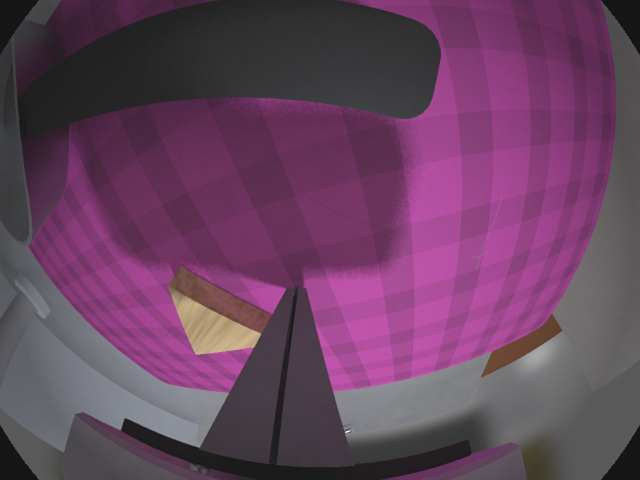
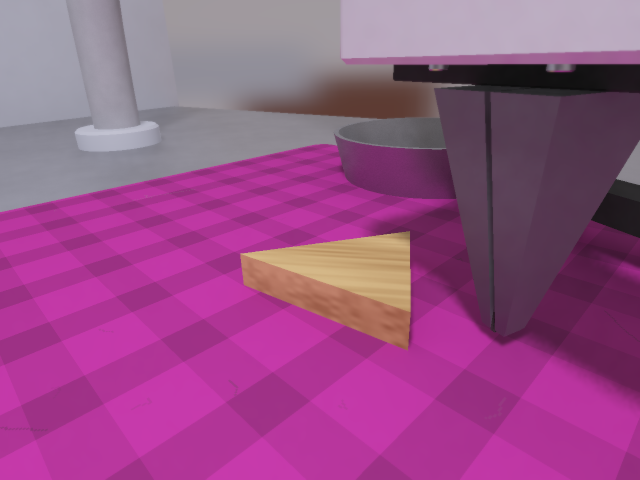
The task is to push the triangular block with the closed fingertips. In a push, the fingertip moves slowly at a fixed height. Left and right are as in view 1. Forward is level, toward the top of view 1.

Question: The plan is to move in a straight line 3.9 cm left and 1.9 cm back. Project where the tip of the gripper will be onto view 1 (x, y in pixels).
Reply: [229, 313]

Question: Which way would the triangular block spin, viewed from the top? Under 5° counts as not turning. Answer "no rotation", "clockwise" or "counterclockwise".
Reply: no rotation
